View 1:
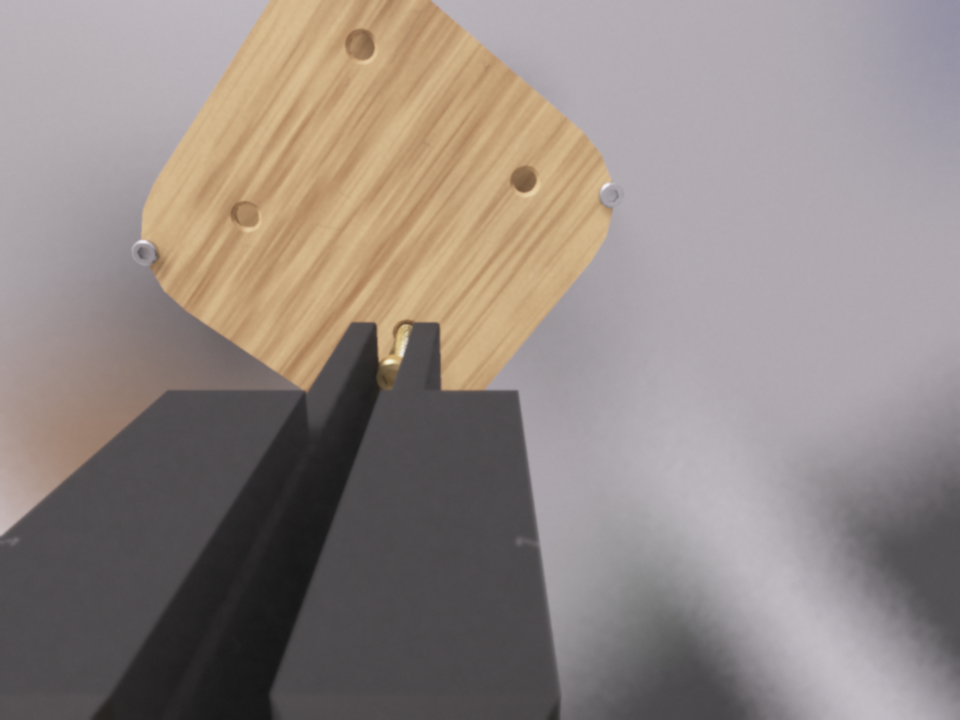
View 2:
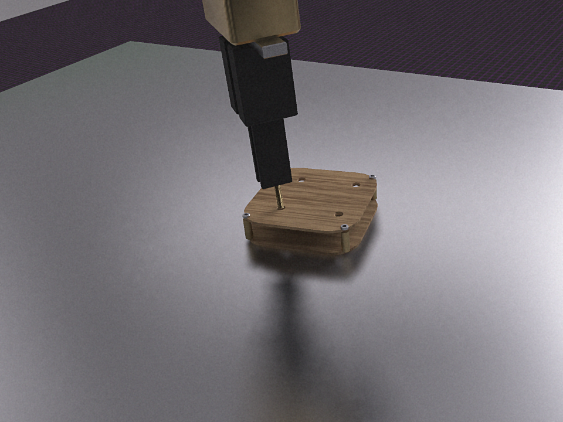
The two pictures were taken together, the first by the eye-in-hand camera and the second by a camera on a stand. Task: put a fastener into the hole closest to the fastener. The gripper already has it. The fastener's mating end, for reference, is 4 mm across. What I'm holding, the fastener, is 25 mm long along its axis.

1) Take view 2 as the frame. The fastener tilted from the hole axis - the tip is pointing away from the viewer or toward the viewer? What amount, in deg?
2° toward
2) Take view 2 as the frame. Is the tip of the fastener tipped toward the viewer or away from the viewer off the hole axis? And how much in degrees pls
2° toward
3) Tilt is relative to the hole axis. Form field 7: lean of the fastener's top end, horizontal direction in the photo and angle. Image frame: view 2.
Left, 2°
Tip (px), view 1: (407,333)
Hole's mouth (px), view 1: (407,333)
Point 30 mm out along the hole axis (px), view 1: (395,383)
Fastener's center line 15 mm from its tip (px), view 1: (399,358)
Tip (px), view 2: (280,207)
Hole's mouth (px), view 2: (280,207)
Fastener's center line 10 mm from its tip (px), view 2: (278,193)
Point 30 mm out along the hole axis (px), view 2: (275,165)
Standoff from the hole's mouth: 0.2 mm
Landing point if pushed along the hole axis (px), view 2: (280,207)
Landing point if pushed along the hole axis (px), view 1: (407,333)
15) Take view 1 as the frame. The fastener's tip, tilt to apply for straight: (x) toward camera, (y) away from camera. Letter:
y
